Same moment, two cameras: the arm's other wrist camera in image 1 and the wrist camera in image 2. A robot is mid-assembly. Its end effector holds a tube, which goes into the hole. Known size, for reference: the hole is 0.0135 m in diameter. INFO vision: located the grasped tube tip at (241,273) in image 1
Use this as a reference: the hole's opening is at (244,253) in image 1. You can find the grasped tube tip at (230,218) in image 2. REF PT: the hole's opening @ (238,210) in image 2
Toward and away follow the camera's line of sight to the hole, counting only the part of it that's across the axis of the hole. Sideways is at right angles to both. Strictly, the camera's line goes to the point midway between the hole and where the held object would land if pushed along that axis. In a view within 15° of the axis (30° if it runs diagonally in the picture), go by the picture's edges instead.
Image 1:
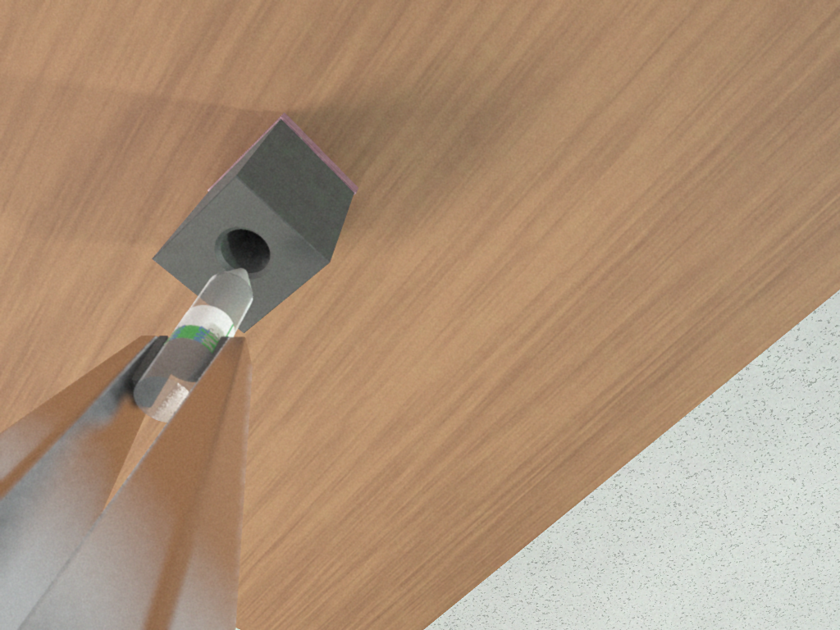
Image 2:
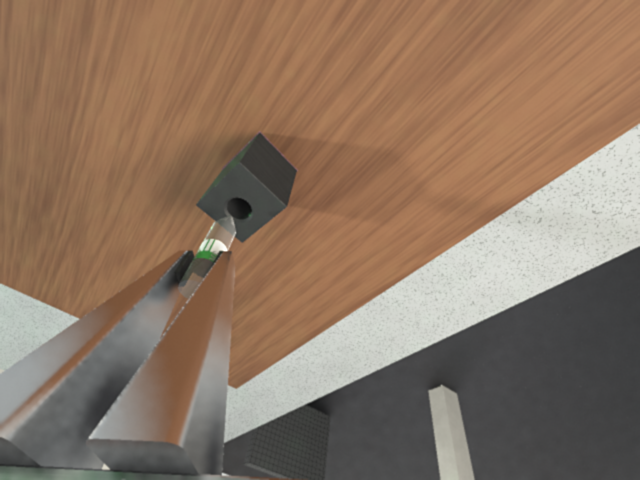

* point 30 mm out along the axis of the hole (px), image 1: (207,315)
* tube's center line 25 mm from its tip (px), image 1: (209,326)
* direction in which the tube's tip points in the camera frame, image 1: [0.05, -0.53, 0.85]
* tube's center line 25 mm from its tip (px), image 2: (214,248)
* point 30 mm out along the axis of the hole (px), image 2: (221,243)
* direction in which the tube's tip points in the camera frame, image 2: [0.05, -0.60, 0.80]
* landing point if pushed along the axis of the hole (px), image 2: (234,208)
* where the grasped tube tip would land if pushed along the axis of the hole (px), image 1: (251,255)

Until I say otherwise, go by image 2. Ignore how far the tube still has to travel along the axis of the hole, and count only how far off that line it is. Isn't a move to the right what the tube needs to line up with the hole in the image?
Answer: Yes

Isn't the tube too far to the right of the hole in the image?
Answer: No

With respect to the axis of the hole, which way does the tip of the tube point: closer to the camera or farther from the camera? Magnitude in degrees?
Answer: 1.4 deg closer

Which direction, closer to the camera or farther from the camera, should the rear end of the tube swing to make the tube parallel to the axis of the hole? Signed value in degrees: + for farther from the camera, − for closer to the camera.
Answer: -1.4

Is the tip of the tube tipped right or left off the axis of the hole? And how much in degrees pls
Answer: 0.9 deg left

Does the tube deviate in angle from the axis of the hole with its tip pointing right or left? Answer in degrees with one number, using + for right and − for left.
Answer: -0.9

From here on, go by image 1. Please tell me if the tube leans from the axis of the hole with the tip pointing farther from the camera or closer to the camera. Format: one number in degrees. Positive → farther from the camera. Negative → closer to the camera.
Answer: +1.4

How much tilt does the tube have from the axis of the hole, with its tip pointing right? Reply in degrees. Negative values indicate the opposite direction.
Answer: +1.0
